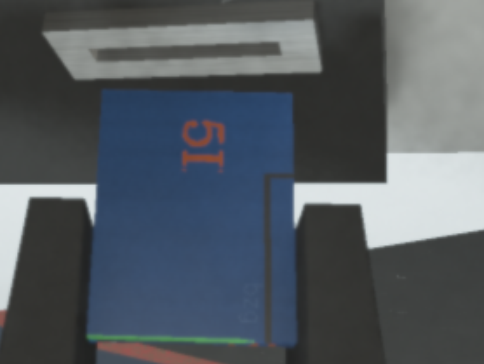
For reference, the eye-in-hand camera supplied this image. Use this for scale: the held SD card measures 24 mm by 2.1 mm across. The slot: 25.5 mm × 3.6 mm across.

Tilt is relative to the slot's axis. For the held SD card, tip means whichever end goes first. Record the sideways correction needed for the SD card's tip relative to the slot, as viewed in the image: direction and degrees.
Right, 3°
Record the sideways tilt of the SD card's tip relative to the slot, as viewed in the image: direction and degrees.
Left, 3°
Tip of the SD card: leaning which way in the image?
Left
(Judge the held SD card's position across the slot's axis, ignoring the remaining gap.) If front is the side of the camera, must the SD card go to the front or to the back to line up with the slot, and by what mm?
To the back, 2.2 mm.
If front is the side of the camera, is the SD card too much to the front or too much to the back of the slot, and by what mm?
Too much to the front, 2.2 mm.
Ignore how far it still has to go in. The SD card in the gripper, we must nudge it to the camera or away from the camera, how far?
Away from the camera, 2.2 mm.
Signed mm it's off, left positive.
-2.2 mm
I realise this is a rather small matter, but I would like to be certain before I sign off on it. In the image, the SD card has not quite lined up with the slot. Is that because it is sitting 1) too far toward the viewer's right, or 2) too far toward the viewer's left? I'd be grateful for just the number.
1
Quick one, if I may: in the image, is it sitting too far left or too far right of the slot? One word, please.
right
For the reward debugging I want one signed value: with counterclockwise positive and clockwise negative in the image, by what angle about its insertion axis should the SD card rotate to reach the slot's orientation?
12°
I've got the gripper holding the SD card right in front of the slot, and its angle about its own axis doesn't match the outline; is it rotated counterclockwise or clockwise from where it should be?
It's rotated 12° clockwise from where it should be.
